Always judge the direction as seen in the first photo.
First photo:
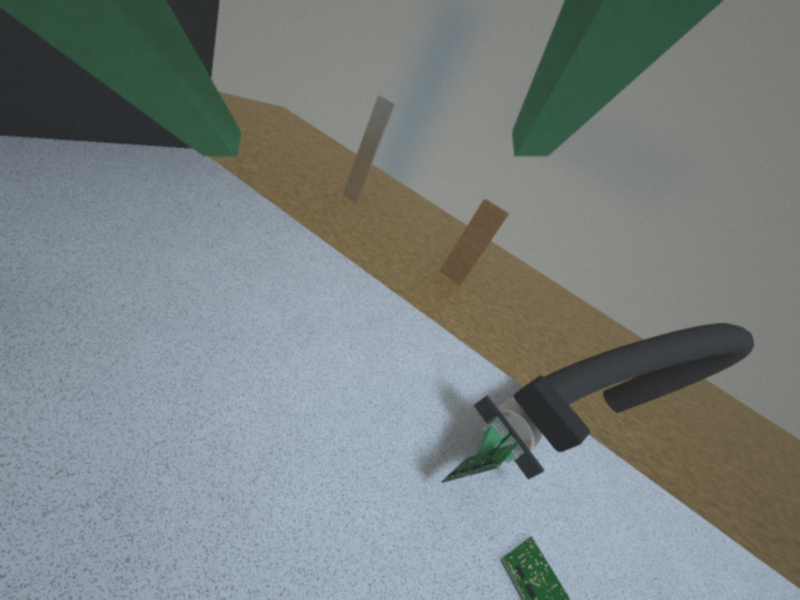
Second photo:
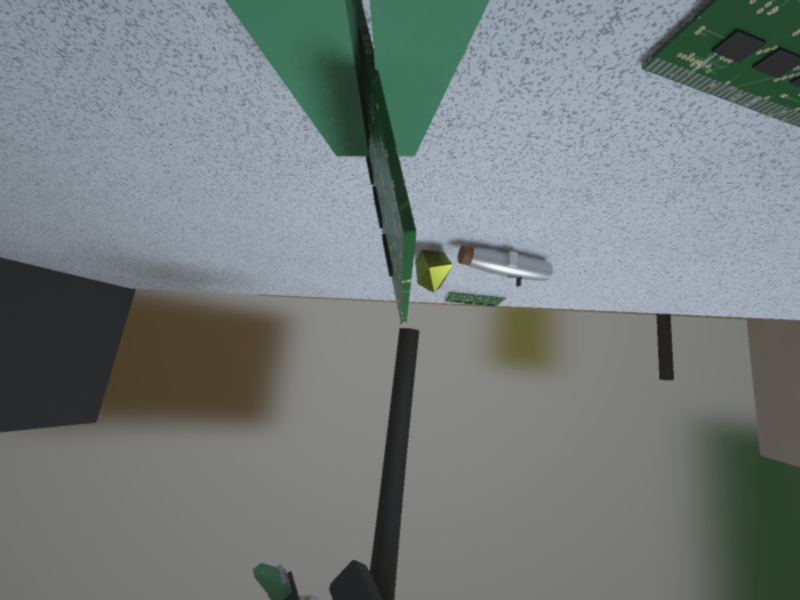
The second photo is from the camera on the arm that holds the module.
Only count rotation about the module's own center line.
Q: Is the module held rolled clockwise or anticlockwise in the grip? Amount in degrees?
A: 11° clockwise
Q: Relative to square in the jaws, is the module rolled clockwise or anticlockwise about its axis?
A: clockwise
